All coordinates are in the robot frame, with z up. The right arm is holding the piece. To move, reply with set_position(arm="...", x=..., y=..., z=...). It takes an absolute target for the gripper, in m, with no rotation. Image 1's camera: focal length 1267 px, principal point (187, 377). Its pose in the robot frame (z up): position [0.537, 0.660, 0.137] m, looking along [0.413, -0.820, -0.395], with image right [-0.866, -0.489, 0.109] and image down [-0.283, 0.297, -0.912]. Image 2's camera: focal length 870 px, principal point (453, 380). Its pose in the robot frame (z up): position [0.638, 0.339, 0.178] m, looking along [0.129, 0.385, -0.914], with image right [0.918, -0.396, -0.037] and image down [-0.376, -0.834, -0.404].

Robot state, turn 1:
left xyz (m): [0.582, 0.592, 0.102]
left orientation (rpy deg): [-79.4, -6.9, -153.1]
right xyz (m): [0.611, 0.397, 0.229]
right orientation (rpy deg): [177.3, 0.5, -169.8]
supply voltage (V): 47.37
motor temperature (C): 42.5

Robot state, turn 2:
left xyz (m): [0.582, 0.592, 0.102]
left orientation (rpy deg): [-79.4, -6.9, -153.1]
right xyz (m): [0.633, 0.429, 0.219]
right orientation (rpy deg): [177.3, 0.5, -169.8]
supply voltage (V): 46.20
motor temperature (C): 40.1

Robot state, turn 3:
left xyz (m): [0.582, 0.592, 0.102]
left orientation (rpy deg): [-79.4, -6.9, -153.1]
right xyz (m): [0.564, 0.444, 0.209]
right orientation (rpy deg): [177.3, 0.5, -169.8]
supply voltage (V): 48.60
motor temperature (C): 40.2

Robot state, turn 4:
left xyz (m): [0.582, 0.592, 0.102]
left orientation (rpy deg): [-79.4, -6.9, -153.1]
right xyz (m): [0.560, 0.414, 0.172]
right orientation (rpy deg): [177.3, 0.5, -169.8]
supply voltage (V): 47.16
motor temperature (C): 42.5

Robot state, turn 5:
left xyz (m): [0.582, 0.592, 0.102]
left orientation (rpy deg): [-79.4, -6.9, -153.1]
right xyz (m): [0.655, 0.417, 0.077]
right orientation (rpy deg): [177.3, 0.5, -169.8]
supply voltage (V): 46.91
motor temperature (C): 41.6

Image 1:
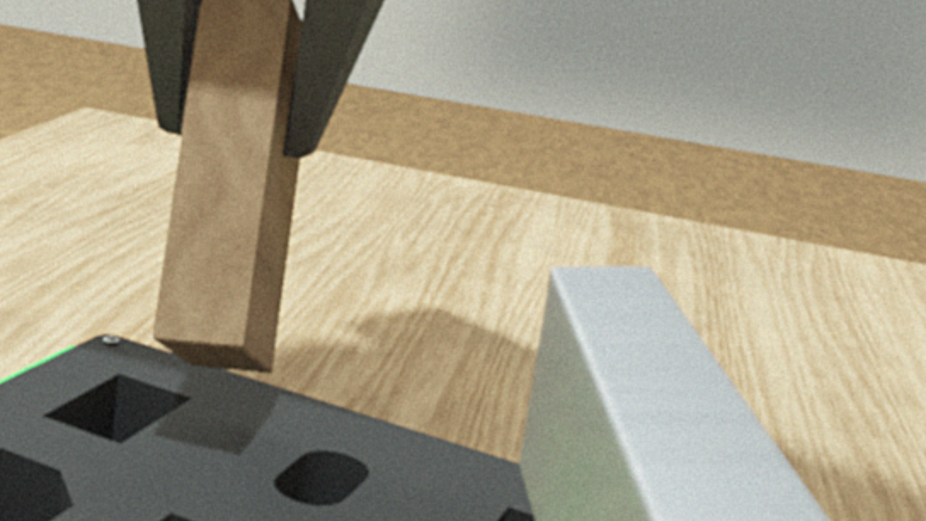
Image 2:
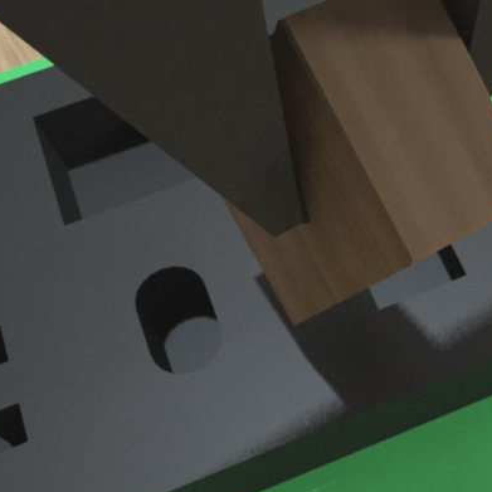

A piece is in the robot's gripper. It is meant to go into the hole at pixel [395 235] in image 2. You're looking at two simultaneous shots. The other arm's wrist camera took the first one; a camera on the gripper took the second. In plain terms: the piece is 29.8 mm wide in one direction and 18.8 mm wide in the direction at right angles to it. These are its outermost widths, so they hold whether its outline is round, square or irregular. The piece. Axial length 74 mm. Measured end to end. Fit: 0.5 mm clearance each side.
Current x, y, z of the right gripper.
[0.655, 0.417, 0.077]

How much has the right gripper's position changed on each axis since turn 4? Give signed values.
[0.095, 0.003, -0.095]

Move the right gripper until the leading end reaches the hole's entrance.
set_position(arm="right", x=0.675, y=0.420, z=0.060)
